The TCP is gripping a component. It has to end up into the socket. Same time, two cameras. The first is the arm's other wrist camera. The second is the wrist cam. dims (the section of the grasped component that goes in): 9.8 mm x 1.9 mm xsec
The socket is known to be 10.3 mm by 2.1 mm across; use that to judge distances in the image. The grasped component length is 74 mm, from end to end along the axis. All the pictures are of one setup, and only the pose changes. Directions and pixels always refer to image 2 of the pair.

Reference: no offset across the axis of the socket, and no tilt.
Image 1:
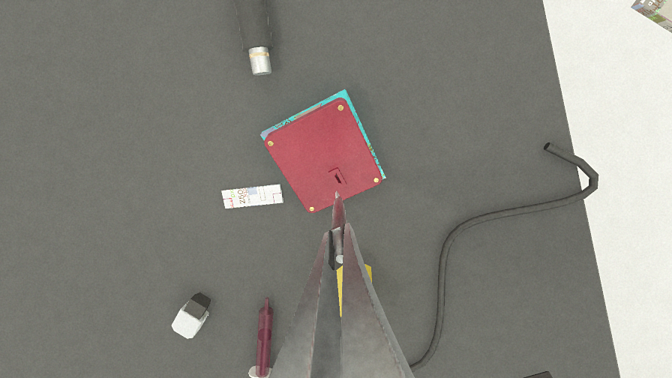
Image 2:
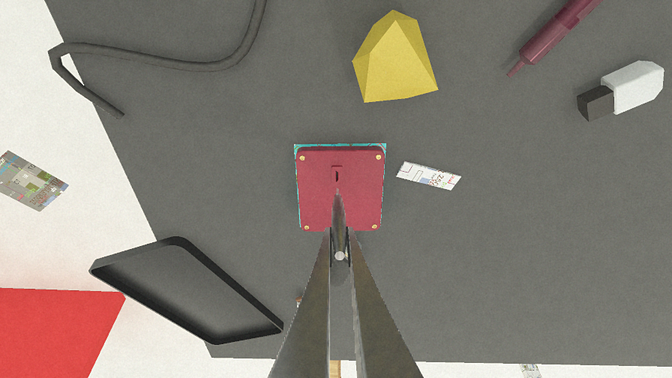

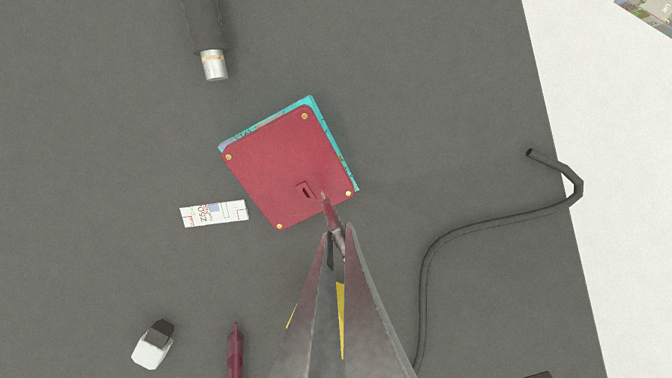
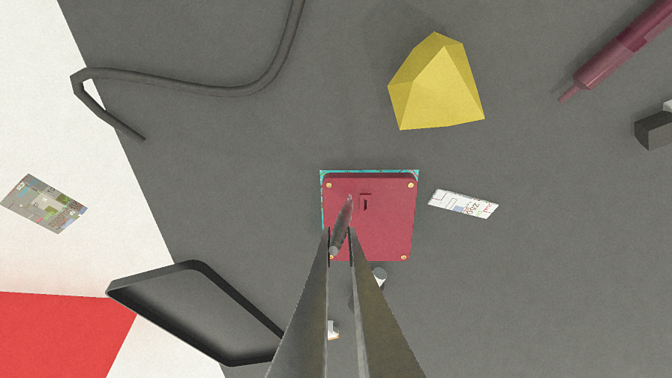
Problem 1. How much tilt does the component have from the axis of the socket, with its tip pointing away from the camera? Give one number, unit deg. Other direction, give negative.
5
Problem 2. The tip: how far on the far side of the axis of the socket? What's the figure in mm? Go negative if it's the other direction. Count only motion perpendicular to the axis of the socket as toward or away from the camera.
-7.5
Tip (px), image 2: (350,199)
